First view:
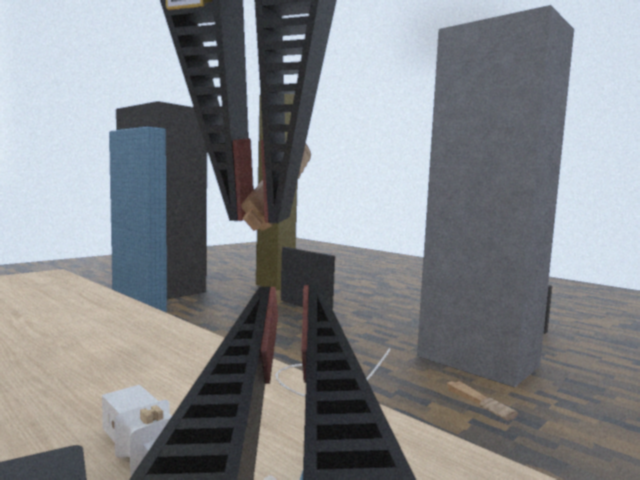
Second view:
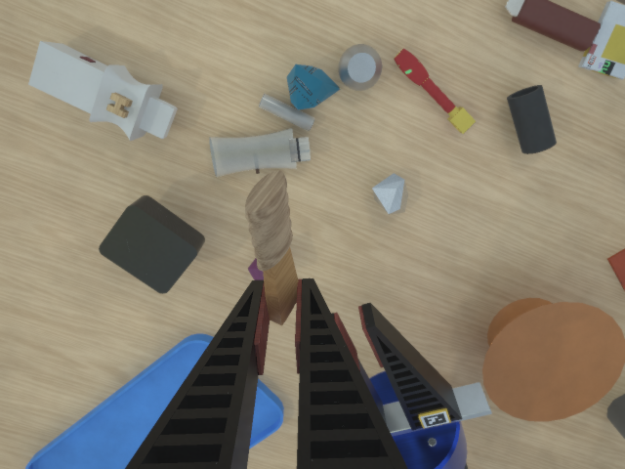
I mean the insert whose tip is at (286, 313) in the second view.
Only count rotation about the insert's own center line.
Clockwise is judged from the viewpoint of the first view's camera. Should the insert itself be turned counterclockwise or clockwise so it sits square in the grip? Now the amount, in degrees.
clockwise, 29°
